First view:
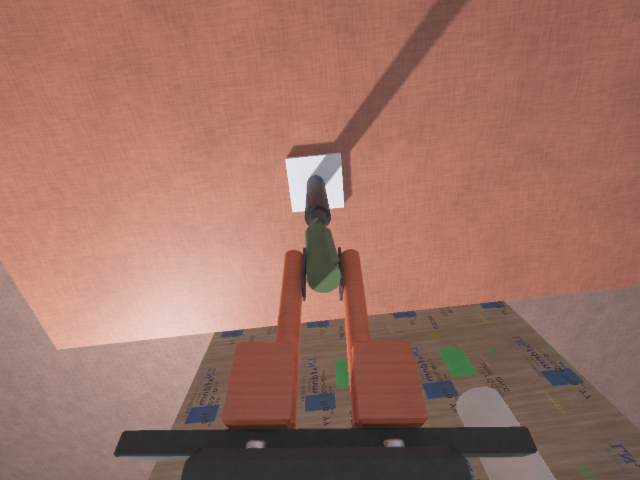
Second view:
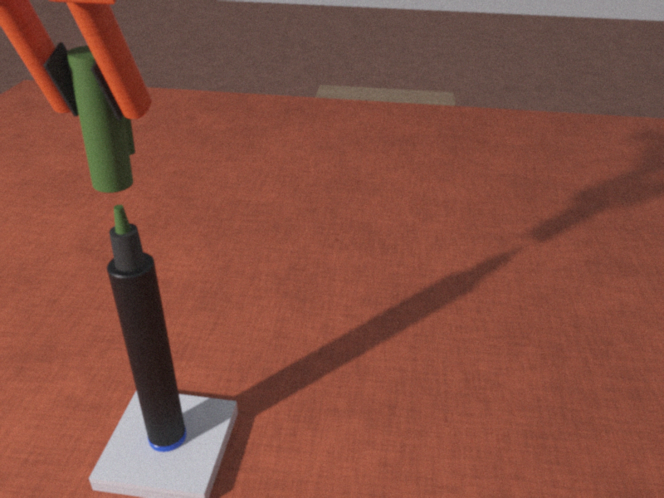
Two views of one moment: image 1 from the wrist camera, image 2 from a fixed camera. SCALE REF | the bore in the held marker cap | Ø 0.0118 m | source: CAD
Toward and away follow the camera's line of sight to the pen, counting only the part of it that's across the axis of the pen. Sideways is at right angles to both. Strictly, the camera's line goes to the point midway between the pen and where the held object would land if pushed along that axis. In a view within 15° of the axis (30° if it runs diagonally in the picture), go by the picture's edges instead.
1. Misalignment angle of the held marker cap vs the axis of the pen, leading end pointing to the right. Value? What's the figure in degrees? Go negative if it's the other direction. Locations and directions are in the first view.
-2
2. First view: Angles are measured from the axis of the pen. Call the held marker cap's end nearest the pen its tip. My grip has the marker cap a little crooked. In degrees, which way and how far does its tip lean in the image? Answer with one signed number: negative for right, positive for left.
2°
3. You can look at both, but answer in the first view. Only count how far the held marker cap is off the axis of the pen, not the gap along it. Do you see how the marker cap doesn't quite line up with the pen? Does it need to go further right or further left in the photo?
It needs to go further right.
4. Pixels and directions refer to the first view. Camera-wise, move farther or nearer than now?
Farther
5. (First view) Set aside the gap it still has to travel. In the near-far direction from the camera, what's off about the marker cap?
It's too near the camera.
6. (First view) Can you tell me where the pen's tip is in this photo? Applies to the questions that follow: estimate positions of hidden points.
(318, 231)
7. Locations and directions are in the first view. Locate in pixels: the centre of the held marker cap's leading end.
(317, 235)
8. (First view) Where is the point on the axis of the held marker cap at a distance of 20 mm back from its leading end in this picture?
(319, 250)
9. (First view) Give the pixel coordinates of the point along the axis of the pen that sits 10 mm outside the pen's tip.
(319, 238)
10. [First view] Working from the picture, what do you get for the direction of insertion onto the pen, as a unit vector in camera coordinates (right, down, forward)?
[-0.03, -0.39, 0.92]
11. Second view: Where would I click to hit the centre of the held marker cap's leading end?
(113, 183)
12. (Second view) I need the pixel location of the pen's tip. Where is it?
(118, 206)
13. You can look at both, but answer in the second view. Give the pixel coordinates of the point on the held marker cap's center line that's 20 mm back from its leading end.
(104, 131)
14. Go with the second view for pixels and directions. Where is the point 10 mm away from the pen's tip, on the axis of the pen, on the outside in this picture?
(113, 182)
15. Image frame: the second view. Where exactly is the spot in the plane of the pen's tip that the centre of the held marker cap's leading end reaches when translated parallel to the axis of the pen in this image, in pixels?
(117, 204)
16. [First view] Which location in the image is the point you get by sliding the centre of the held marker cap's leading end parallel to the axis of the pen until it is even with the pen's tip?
(316, 229)
